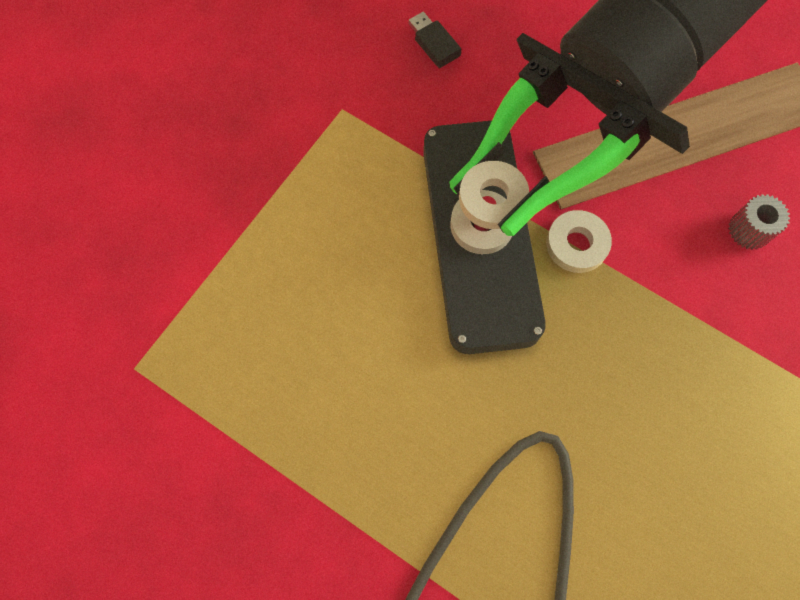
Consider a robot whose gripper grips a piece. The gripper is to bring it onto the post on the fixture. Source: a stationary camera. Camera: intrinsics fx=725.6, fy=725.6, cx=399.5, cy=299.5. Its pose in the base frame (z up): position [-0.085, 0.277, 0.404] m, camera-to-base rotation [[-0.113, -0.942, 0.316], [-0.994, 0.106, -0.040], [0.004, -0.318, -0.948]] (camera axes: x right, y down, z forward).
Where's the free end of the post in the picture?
[487, 203]

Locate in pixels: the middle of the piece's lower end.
[492, 198]

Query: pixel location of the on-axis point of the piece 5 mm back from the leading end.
[493, 194]

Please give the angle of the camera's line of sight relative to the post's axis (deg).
27

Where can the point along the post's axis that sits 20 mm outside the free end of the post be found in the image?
[492, 186]

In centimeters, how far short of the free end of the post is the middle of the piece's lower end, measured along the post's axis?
0.25 cm

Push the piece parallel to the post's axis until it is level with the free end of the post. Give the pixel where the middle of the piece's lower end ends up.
[492, 200]

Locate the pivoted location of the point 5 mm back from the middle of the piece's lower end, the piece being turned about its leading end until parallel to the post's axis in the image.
[494, 194]

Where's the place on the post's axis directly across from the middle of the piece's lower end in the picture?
[488, 201]

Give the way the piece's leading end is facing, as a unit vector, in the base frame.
[-0.01, -0.01, -1.00]

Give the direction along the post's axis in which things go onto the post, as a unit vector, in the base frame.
[0.00, 0.00, -1.00]

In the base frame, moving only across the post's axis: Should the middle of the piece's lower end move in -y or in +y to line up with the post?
+y

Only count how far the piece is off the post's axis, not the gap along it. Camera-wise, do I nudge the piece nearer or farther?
nearer

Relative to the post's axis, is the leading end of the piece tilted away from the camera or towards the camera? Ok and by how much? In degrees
0 degrees
